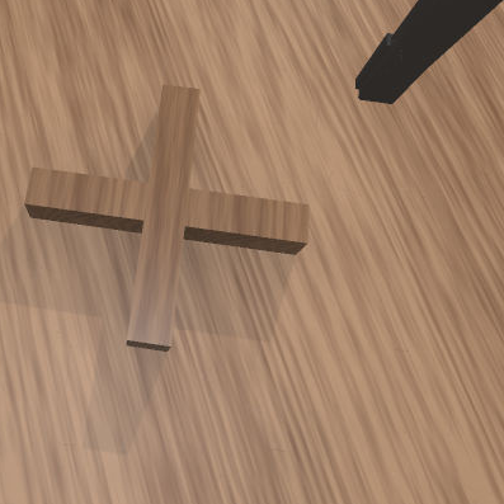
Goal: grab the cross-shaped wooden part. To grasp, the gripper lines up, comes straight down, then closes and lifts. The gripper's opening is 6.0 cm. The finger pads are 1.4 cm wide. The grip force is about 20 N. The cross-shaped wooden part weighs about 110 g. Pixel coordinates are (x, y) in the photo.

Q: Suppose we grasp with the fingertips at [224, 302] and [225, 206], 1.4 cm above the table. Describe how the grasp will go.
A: A finger hits the cross-shaped wooden part on the way in.
